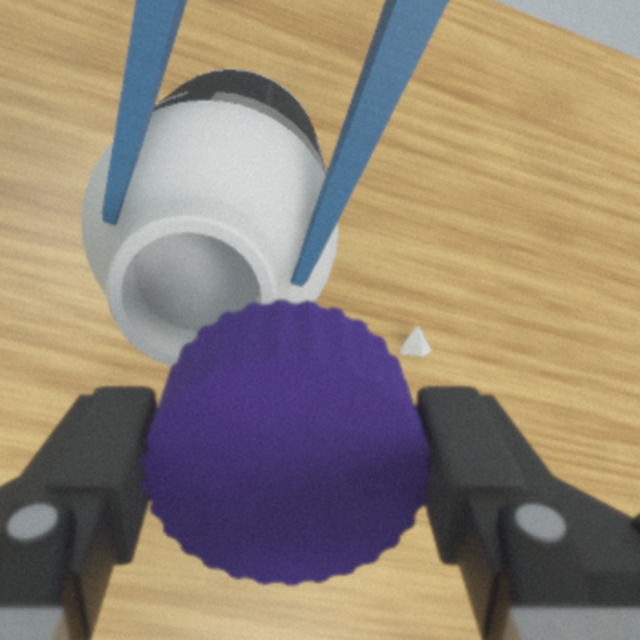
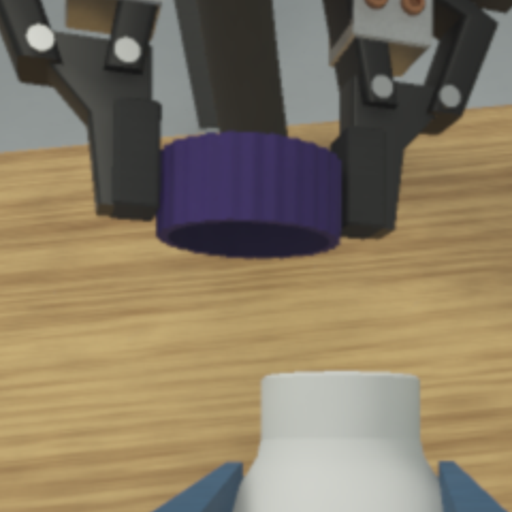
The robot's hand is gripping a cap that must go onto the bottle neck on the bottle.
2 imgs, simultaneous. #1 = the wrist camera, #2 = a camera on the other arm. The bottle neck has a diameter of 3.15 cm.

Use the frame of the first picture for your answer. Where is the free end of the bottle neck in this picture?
[191, 298]
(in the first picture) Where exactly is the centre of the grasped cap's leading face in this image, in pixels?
[286, 409]
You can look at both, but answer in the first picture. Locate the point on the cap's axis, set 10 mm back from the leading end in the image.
[286, 452]
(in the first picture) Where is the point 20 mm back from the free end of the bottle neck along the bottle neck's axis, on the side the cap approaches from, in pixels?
[175, 352]
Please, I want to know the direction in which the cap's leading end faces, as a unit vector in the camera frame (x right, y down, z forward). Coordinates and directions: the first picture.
[0.00, -0.42, 0.91]
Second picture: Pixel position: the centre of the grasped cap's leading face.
[249, 241]
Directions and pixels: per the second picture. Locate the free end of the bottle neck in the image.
[340, 377]
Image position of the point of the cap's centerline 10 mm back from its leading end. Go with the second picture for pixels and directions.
[250, 191]
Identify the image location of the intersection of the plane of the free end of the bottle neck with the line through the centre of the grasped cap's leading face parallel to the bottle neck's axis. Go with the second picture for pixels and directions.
[249, 377]
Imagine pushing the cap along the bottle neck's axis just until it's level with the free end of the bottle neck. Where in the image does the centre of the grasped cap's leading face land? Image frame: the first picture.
[285, 325]
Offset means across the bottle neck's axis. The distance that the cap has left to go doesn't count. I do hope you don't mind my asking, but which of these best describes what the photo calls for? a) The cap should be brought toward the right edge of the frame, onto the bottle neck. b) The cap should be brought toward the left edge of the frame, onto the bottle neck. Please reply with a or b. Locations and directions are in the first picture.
b
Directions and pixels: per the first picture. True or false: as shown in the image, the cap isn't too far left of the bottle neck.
True
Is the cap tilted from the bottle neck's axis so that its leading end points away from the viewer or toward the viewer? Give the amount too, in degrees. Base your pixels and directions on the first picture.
0°
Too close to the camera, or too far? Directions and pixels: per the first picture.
Too far.
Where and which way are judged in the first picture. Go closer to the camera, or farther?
Closer.
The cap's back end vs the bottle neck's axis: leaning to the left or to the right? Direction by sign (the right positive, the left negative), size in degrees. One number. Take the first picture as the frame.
-1
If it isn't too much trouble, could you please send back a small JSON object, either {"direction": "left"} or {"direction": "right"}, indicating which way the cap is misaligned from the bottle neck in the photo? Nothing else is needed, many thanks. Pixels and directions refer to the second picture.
{"direction": "left"}
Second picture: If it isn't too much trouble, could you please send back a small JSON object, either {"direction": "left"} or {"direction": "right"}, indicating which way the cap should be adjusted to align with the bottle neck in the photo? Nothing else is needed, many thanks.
{"direction": "right"}
